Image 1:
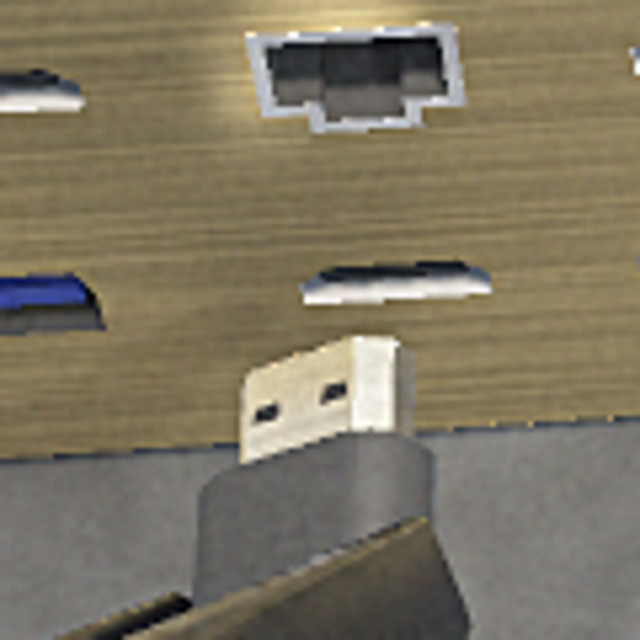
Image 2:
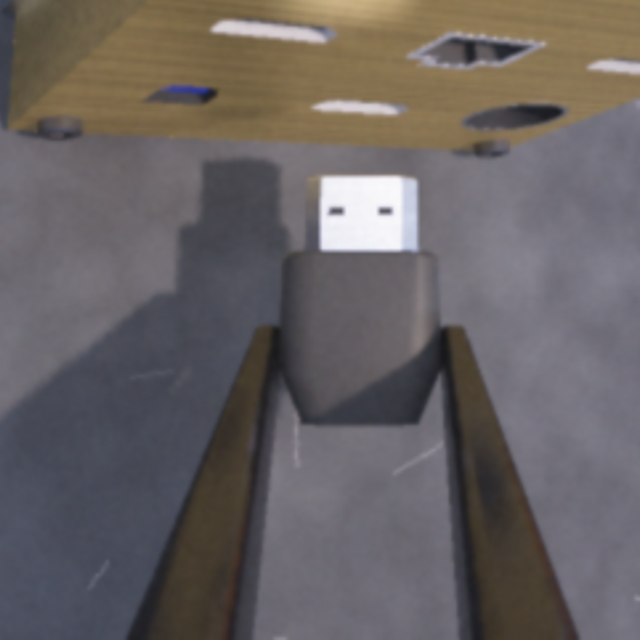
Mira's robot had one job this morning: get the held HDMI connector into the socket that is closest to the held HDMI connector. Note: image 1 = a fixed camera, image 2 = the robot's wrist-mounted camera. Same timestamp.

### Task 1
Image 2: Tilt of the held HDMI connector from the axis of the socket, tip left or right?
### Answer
right
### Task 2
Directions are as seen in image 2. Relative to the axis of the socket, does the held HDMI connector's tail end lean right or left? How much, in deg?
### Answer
left, 5.0°
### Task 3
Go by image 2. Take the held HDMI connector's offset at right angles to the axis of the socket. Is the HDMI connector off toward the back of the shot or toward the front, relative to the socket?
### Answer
Toward the front
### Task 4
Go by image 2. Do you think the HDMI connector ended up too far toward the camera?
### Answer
Yes
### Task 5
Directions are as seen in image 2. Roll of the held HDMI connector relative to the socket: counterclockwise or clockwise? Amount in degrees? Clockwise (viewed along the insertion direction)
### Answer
counterclockwise, 31.4°
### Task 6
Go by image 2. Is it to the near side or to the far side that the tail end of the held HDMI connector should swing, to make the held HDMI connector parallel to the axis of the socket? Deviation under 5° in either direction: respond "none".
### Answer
none
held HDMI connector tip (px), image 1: [321, 364]
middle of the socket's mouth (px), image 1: [395, 281]
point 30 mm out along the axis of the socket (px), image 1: [408, 624]
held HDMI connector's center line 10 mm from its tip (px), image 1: [316, 484]
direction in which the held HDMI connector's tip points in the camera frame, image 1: [-0.03, -0.92, 0.39]
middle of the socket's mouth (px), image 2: [364, 107]
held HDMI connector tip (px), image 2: [361, 178]
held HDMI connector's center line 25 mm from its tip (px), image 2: [360, 399]
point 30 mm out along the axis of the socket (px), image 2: [383, 343]
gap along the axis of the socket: 11.1 mm
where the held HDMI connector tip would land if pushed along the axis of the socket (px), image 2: [354, 92]
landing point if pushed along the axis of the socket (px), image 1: [317, 239]
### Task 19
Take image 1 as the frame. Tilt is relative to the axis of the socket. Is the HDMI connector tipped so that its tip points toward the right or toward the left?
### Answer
Its tip points toward the right.
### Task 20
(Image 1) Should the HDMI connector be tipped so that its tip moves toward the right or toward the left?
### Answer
Its tip should move toward the left.
